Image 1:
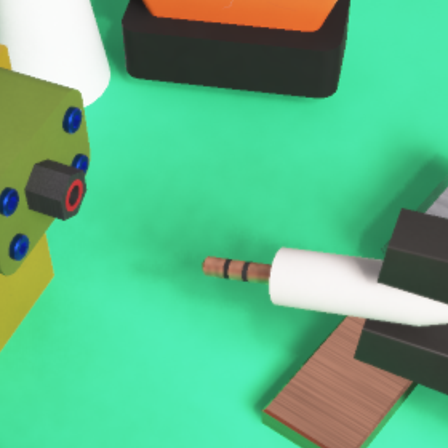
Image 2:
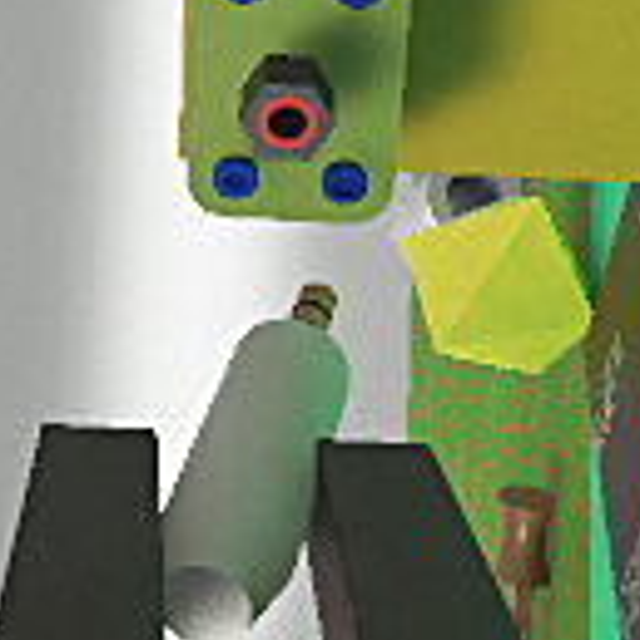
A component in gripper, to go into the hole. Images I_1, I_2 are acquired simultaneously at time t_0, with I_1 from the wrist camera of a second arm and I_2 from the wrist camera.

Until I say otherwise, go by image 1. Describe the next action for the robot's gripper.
Swing the component's rear end 10 deg down in the image and 6 deg away from the camera, pivoting on its tip. Shift the component 5 mm up in the image. Then guide it straight in.
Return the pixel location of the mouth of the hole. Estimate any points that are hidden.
[74, 195]
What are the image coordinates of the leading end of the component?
[204, 265]
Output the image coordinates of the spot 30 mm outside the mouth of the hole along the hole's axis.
[223, 243]
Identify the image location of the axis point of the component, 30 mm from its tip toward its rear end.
[371, 288]
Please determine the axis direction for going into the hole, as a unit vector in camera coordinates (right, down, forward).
[-0.90, -0.32, 0.29]
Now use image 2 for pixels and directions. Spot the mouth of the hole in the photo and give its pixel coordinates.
[287, 123]
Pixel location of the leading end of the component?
[318, 296]
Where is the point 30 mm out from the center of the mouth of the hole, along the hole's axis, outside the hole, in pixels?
[288, 270]
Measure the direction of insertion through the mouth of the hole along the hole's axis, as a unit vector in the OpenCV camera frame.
[0.11, -0.39, 0.91]
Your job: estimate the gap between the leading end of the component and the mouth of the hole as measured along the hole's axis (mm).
28 mm
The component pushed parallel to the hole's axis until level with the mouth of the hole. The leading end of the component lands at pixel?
[313, 156]
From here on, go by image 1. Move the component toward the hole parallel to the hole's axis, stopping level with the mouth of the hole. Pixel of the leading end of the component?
[66, 219]
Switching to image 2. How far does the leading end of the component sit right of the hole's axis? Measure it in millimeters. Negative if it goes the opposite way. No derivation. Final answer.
3
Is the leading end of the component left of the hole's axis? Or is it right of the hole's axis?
right
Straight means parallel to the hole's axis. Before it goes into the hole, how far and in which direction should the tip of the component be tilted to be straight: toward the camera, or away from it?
5° toward the camera
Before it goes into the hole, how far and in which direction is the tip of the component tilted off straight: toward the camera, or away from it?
5° away from the camera
